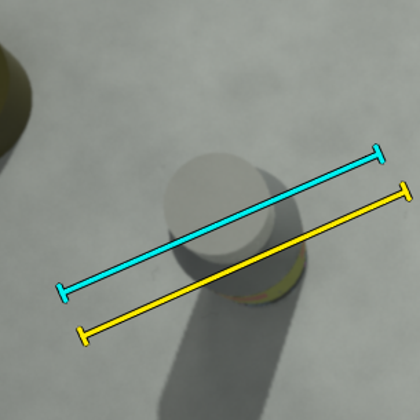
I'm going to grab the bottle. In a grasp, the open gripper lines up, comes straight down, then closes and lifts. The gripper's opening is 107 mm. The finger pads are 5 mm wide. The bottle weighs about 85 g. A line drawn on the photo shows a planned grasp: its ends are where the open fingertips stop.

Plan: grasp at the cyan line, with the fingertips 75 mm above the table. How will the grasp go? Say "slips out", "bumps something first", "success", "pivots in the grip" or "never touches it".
success
